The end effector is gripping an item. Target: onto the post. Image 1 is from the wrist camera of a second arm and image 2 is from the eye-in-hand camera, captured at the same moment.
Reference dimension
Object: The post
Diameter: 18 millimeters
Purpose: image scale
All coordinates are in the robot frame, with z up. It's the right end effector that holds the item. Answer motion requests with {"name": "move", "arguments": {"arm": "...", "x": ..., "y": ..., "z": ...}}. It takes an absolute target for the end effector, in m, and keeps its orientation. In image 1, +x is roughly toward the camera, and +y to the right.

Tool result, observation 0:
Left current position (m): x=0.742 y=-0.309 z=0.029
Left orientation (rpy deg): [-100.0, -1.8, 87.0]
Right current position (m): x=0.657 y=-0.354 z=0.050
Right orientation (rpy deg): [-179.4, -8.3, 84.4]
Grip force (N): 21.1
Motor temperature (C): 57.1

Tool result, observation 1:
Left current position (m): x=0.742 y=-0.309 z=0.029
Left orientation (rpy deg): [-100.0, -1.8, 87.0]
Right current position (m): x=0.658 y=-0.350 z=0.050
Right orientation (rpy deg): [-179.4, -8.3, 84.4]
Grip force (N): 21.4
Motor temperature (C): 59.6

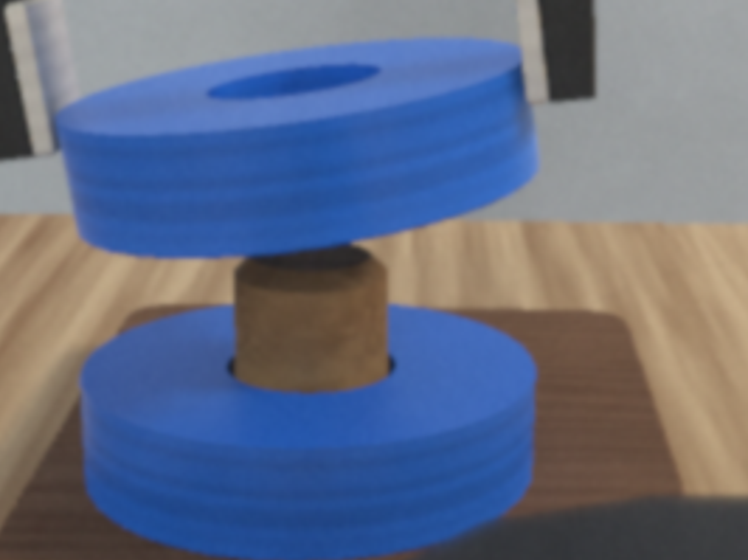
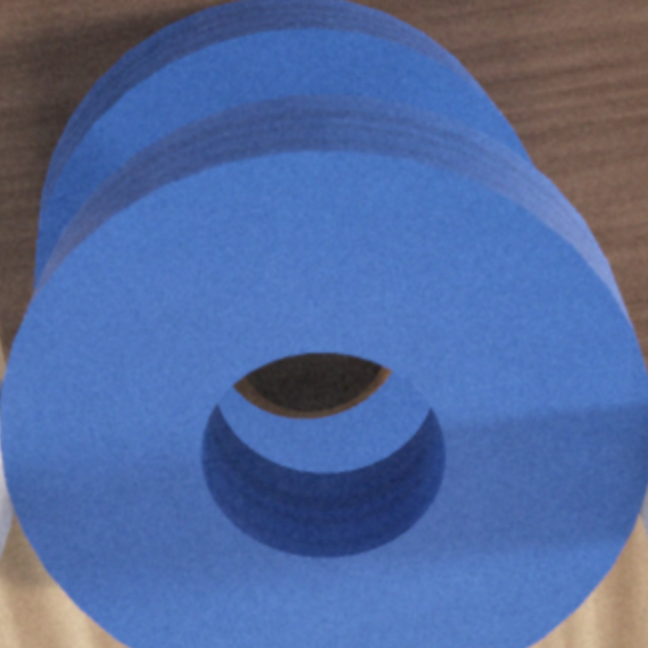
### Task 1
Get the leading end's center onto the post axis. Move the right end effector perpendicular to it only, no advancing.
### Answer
{"name": "move", "arguments": {"arm": "right", "x": 0.659, "y": -0.350, "z": 0.050}}
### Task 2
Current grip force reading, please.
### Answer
21.4 N
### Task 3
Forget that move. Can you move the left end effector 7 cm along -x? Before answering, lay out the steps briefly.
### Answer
Now at x=0.742 y=-0.309 z=0.029
Move by x=-0.070 y=0.000 z=0.000
x: 0.742 - 0.070 = 0.672
y: -0.309 + 0.000 = -0.309
z: 0.029 + 0.000 = 0.029
Answer: {"name": "move", "arguments": {"arm": "left", "x": 0.672, "y": -0.309, "z": 0.029}}
